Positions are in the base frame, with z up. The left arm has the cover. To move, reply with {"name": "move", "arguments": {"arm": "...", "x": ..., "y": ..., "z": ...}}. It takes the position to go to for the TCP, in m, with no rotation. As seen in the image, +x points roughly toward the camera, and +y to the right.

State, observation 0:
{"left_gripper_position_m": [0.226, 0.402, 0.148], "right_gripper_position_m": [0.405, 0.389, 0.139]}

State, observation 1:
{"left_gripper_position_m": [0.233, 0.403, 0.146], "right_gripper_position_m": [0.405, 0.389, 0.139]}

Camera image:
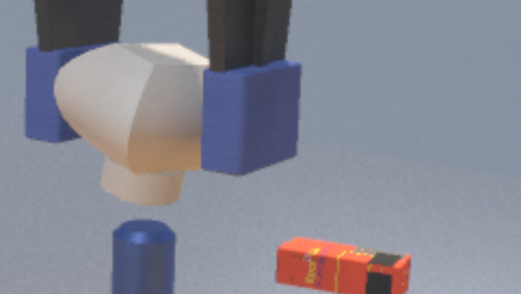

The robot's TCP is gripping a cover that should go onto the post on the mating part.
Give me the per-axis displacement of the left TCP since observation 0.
[0.007, 0.001, -0.002]
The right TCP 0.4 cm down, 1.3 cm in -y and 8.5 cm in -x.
{"name": "move", "arguments": {"arm": "right", "x": 0.320, "y": 0.376, "z": 0.135}}
